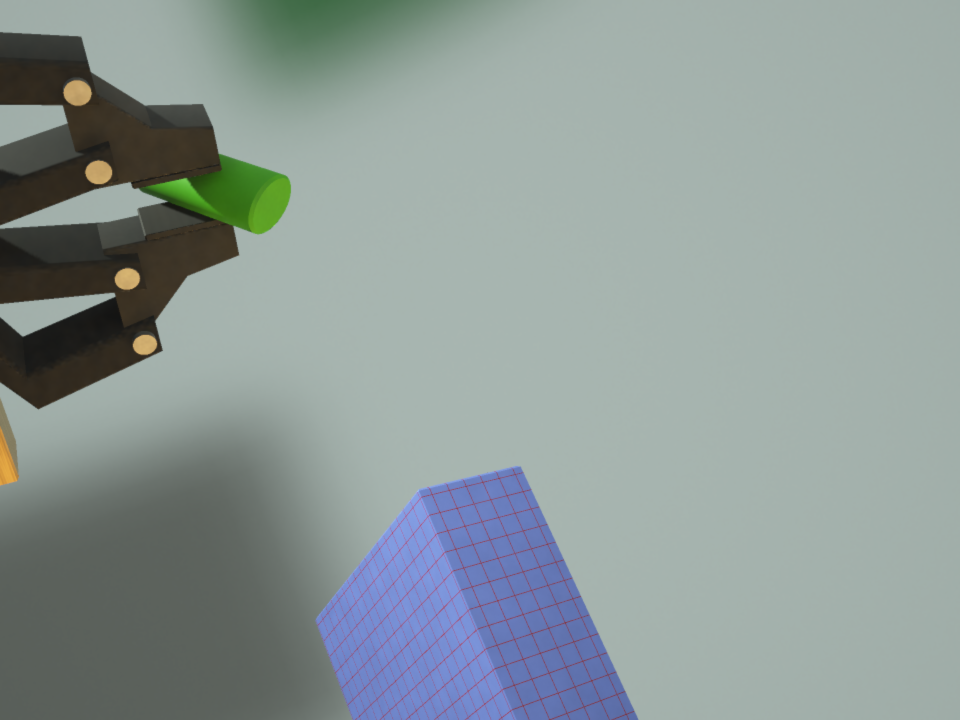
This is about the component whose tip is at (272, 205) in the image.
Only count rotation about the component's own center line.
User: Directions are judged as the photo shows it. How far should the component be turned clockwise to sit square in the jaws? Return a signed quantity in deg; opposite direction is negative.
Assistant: 31
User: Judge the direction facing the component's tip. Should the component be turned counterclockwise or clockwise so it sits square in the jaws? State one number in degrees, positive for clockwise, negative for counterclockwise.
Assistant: 31
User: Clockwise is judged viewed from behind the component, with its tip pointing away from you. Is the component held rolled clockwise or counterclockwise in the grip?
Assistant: Clockwise
